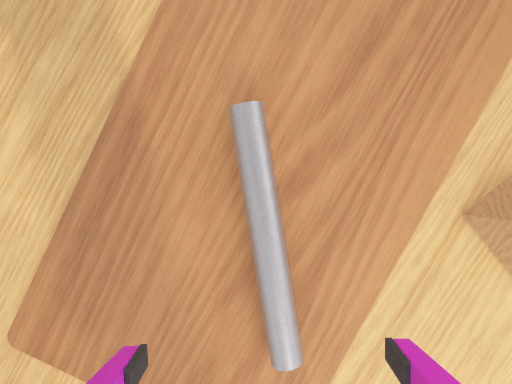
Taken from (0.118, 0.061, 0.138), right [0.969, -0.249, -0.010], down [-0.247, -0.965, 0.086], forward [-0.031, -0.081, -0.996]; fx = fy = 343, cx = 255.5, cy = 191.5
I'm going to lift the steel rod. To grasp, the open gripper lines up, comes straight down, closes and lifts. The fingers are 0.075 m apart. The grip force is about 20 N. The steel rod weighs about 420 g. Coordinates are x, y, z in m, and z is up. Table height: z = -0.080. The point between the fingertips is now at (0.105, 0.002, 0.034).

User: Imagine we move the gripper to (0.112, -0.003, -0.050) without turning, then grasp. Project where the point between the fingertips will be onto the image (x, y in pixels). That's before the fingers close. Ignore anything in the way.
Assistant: (277, 274)

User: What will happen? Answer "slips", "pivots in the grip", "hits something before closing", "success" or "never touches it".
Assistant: never touches it

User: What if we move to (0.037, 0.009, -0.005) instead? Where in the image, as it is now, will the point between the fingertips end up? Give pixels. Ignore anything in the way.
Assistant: (110, 323)
